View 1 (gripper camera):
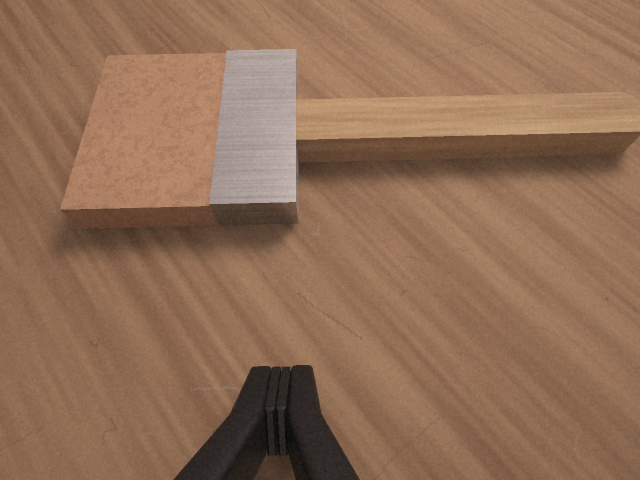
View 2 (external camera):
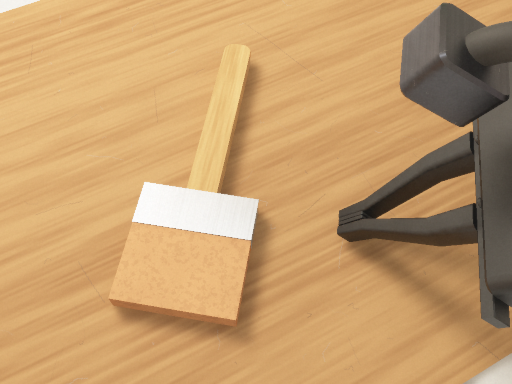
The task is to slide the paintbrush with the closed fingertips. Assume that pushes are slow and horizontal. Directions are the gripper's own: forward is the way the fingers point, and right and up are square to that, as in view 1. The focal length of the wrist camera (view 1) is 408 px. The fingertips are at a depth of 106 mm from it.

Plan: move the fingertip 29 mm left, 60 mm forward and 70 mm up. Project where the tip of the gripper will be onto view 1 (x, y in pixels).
(208, 120)

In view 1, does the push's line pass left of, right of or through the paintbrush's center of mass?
Left of it

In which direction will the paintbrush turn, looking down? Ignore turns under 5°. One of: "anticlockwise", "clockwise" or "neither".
clockwise
